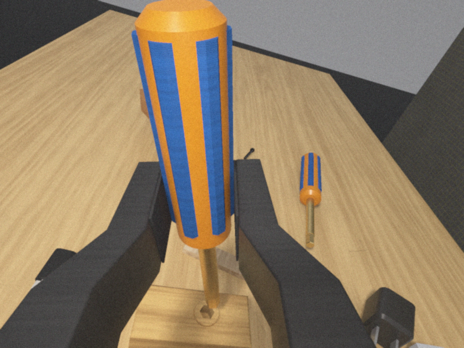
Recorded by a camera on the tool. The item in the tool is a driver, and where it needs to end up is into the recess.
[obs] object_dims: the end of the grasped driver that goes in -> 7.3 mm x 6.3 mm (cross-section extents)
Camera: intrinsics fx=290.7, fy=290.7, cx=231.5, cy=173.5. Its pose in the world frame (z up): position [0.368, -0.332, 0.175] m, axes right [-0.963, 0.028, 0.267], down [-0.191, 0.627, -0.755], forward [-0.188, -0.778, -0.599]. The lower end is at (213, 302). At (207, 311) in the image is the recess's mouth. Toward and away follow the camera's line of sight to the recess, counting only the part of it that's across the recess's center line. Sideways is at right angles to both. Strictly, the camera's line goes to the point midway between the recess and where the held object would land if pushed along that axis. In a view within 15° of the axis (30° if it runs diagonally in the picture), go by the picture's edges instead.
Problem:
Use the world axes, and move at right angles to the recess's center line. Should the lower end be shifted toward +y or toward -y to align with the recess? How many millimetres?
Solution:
0.0 mm
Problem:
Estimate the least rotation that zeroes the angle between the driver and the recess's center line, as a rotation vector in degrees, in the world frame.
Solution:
[1, -16, 0]
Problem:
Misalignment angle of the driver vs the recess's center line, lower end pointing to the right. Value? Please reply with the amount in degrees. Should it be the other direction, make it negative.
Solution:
15
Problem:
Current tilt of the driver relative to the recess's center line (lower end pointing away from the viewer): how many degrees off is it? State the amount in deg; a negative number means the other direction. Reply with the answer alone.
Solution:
7
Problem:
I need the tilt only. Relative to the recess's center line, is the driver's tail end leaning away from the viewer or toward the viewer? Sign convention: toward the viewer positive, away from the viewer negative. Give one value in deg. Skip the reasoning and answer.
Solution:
7
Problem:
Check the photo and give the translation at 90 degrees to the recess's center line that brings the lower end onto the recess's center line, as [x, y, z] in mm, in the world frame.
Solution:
[0.8, 0.0, 0.0]
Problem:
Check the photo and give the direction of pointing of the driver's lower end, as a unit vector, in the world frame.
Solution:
[-0.28, -0.02, -0.96]
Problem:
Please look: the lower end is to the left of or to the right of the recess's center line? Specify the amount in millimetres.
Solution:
right, 0.8 mm
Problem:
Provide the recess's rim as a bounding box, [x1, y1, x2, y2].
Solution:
[200, 305, 214, 318]
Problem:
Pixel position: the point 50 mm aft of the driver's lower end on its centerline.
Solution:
(206, 242)
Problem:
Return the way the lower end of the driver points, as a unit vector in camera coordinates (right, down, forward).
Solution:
[0.01, 0.77, 0.64]
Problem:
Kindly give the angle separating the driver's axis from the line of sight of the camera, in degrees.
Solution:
27°
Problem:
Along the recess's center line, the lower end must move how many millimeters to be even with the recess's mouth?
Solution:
10.2 mm
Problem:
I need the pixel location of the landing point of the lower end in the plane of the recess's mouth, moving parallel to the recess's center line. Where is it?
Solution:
(208, 312)
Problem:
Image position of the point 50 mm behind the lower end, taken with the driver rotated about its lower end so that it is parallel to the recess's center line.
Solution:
(240, 242)
